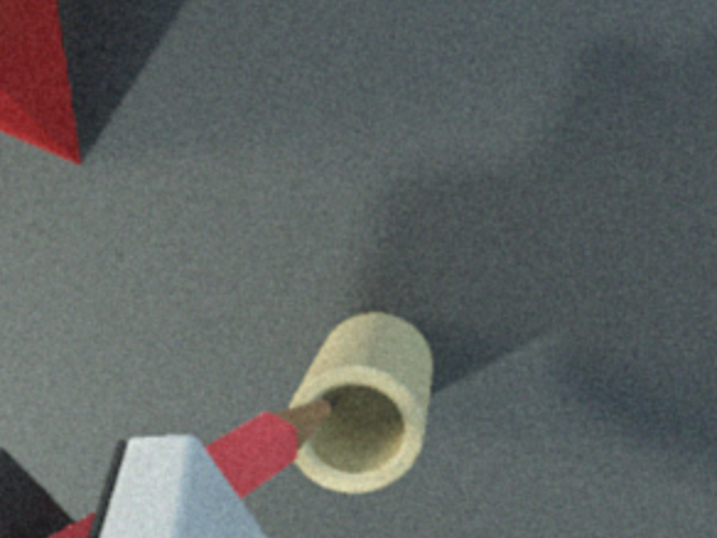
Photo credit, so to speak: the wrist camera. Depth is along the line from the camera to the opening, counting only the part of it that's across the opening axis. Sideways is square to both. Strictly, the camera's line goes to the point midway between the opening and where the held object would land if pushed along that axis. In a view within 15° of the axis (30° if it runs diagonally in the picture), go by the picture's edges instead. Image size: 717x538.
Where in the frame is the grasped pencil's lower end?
(337,397)
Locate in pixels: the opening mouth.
(355,431)
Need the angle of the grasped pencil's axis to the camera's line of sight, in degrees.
30
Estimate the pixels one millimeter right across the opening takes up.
7.5
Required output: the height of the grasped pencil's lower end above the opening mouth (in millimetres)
0.3
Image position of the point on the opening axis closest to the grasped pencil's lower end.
(355,431)
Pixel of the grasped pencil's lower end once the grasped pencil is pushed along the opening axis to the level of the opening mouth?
(338,397)
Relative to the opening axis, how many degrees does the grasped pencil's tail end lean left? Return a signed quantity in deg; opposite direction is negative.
17
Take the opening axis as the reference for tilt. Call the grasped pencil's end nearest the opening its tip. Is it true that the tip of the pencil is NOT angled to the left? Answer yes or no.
yes
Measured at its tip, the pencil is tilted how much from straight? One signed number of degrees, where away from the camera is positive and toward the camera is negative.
-8°
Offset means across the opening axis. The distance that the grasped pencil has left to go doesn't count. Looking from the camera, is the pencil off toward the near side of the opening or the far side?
Near side
